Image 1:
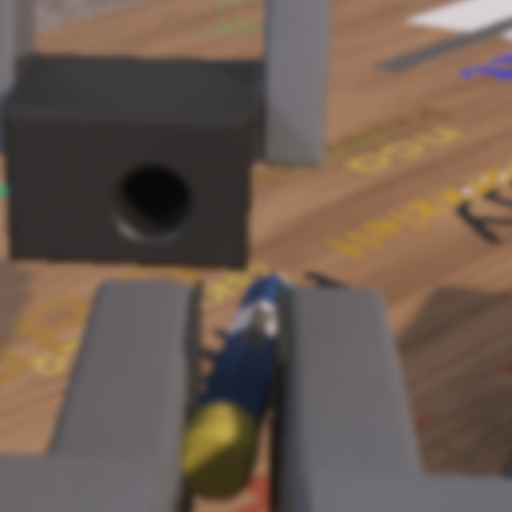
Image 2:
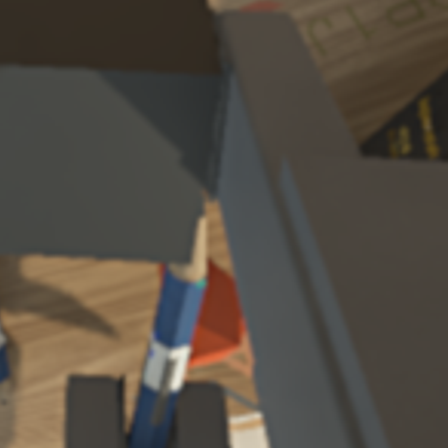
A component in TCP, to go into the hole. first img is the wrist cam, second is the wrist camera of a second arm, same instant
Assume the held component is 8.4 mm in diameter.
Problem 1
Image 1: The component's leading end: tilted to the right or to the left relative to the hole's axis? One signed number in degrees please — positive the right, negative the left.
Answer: 6
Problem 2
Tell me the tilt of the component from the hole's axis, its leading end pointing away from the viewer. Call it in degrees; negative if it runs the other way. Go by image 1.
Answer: 9
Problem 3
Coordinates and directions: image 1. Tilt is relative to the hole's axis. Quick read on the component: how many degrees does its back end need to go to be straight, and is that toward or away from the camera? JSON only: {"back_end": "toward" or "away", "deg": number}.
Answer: {"back_end": "away", "deg": 9}
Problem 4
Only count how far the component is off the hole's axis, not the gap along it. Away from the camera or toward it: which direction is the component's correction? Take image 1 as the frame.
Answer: Toward the camera.
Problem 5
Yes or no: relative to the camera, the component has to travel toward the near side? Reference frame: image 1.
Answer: Yes
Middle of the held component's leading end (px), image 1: x=280, y=271
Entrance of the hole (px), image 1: x=152, y=204
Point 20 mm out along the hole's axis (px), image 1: x=141, y=247
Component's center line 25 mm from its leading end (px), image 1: x=266, y=310
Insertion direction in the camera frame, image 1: [0.08, -0.38, 0.92]
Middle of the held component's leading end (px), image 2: x=204, y=195
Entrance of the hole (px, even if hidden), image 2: x=83, y=192
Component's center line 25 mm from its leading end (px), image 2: x=179, y=298
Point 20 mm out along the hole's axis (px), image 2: x=78, y=268
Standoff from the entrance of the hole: 8 mm
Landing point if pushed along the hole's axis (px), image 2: x=208, y=165
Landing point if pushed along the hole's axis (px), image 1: x=279, y=254
